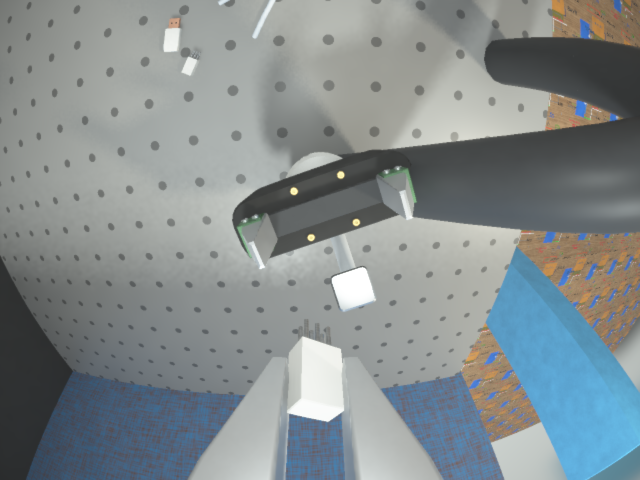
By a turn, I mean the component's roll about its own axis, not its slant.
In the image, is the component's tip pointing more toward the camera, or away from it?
Away
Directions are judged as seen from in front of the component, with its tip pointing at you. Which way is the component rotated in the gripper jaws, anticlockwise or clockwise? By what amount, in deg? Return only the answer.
Anticlockwise, 28.9°
